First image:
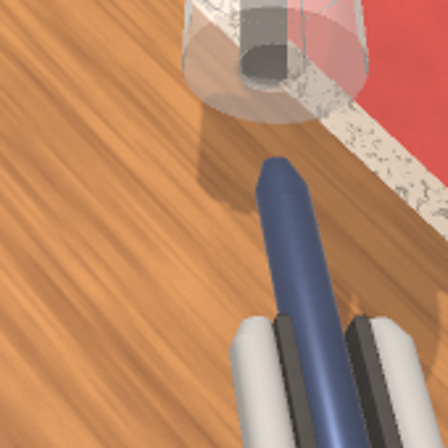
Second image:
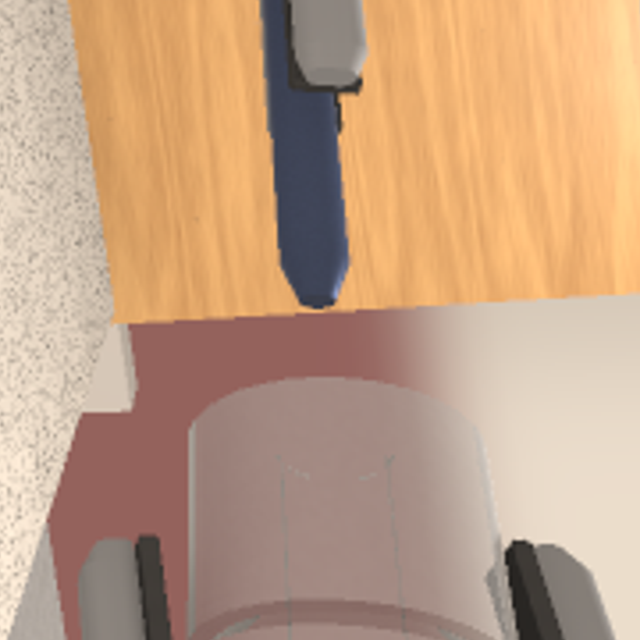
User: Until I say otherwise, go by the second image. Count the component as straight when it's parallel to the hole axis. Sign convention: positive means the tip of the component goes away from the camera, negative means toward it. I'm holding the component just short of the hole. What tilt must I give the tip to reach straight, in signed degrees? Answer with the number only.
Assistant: -9.8
